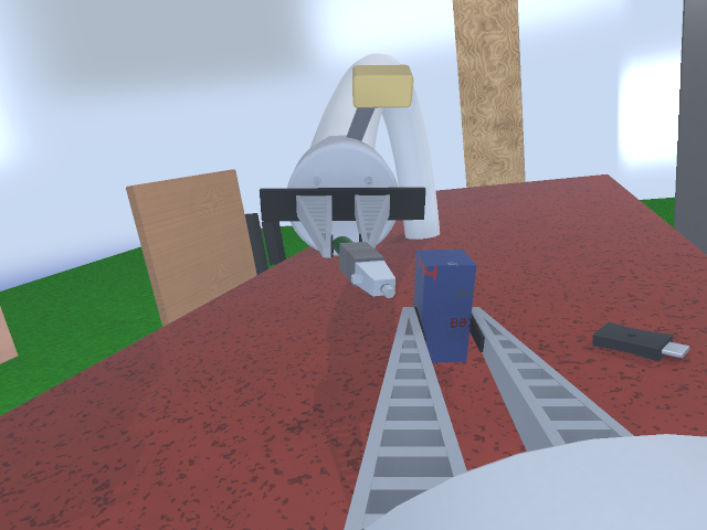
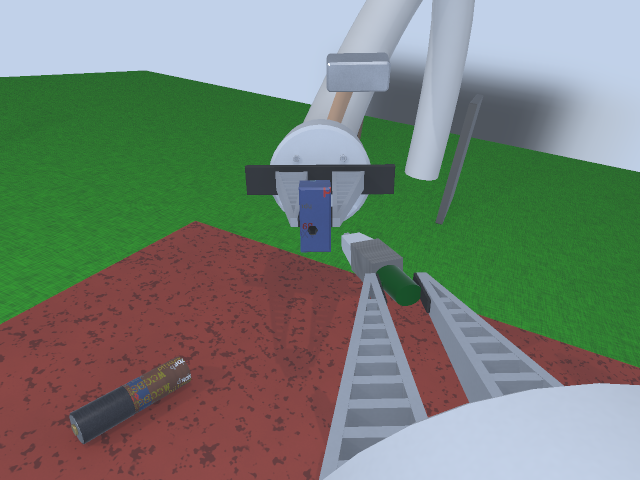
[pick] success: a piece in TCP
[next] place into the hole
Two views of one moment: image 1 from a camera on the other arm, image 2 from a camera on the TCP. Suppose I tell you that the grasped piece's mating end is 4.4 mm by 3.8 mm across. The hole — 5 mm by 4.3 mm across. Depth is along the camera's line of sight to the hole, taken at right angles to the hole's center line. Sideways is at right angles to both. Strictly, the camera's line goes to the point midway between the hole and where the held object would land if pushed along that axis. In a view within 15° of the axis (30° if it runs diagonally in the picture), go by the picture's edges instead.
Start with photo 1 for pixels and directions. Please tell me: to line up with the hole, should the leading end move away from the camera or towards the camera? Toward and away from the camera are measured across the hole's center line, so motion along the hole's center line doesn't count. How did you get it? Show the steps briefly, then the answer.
Photo 1: leading end at (390, 293), hole at (439, 307)
Photo 2: leading end at (346, 236), hole at (312, 230)
Let g be the gap along the axis, d the offset away from photo 1's camera, and s the offset to the right in photo 1
s ≈ -14.6 mm
In photo 1 it looks 12.2 mm out along the axis: 0.49 g - 0.87 d - 0.08 s = 12.2
In photo 2 it looks 2.8 mm out along the axis: 0.35 g + 0.88 d - 0.33 s = 2.8
Solving: g = 10.8 mm, d = -6.6 mm
So: Away
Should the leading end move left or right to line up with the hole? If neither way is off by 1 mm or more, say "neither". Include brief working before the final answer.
Leading end at (390, 293), hole at (439, 307)
Gap along the axis ≈ 10.8 mm
Pushed straight in, it lands at (393, 306)
Its miss has a component of 41.8 px left
Scale that way ≈ 2.87 px/mm
Offset = 41.8 / 2.87 = 14.6 mm
So: Right
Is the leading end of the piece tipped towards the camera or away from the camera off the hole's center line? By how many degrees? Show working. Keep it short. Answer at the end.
Leading end at (390, 293)
50 mm back along its center line: (348, 250)
If it were straight, that would be at (378, 250)
The difference has a component of 11.6 px towards the camera
At about 2.0 px/mm, that's 11.6 / 2.0 = 5.8 mm
Its back end leans asin(5.8 / 50) = 7° that way, so its leading end points away from the camera
So: Away, 7°
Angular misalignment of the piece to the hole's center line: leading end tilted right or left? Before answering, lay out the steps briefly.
Leading end at (390, 293)
50 mm back along its center line: (348, 250)
If it were straight, that would be at (378, 250)
The difference has a component of 27.1 px left
At about 2.11 px/mm, that's 27.1 / 2.11 = 12.8 mm
Its back end leans asin(12.8 / 50) = 15° that way, so its leading end points right
So: Right
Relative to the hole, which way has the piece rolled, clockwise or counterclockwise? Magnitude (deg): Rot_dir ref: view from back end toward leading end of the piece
Counterclockwise, 3°
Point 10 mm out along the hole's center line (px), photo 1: (433, 295)
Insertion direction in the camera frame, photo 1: [0.04, 0.35, -0.93]
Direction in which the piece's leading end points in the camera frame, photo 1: [0.32, 0.34, -0.88]
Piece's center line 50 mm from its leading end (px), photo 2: (394, 281)
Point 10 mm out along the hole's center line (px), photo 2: (312, 237)
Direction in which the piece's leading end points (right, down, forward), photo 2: [-0.30, -0.34, 0.89]
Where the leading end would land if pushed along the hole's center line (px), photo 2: (344, 228)
